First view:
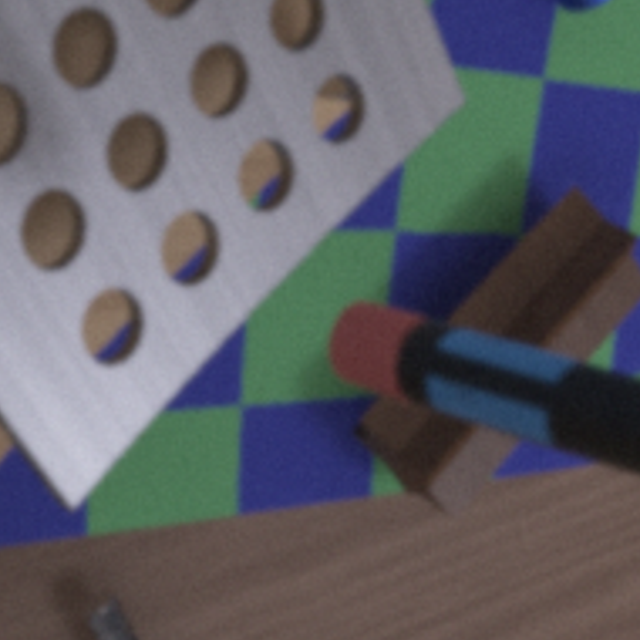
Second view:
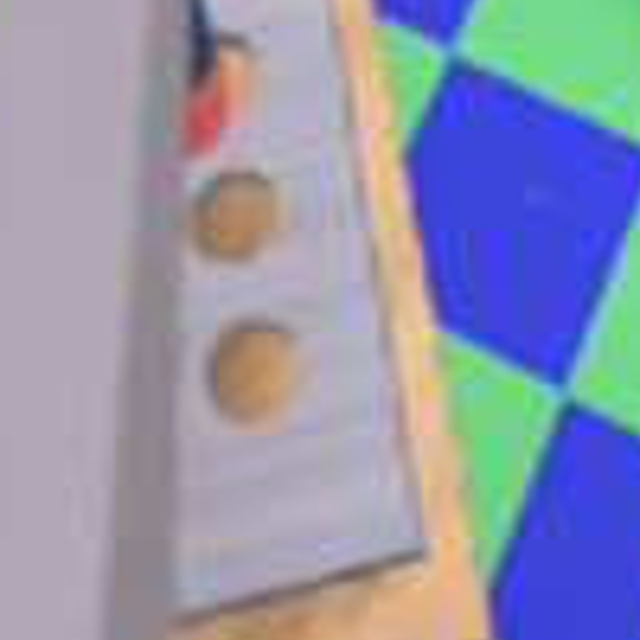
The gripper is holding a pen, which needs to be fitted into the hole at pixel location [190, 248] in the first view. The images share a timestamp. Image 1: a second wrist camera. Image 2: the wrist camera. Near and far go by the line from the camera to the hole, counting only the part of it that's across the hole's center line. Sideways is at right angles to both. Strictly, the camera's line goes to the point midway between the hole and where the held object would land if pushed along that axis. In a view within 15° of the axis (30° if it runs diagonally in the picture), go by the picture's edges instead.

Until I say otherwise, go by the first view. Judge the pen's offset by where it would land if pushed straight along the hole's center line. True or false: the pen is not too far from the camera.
True
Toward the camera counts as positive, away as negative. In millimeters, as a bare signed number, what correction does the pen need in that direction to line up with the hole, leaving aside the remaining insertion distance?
-1.9
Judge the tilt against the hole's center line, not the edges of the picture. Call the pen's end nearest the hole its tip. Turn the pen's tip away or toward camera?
away
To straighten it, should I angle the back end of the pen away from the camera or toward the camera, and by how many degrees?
Toward the camera, 4 degrees
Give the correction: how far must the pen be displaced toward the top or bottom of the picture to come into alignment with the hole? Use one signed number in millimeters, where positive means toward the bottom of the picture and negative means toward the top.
-5.0 mm
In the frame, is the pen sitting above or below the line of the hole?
Below
